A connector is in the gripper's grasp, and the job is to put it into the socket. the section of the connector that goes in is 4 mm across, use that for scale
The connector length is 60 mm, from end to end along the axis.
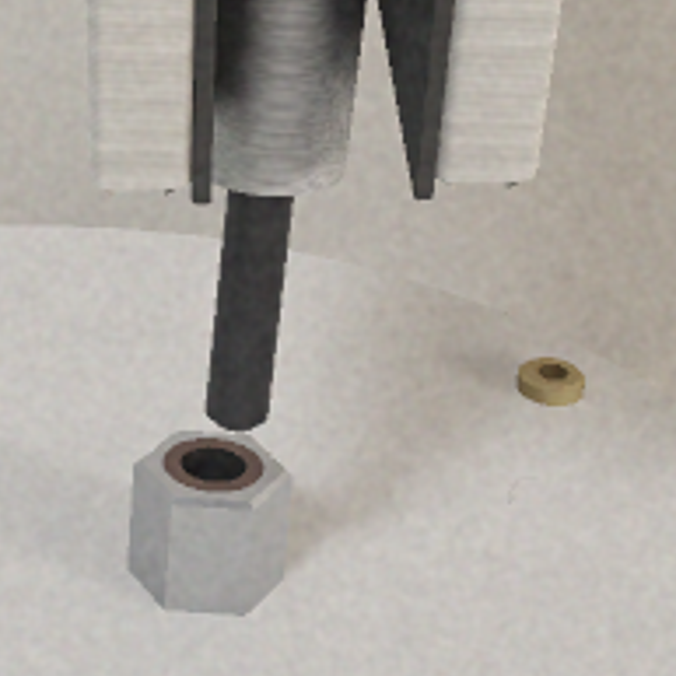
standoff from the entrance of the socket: 8 mm
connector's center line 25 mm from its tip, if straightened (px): (264, 48)
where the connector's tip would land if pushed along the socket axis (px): (227, 532)
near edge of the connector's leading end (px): (235, 431)
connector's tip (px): (235, 420)
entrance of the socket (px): (213, 464)
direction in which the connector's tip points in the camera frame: [-0.06, 0.91, 0.41]

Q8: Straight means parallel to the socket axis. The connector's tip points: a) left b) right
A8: a
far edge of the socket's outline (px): (214, 447)

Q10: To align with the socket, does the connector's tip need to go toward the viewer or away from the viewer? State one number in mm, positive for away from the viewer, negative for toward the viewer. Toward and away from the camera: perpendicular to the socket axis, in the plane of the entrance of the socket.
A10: 8

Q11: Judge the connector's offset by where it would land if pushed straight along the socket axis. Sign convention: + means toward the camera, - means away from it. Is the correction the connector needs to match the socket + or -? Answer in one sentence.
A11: The correction is -.
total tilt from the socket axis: 1.7°
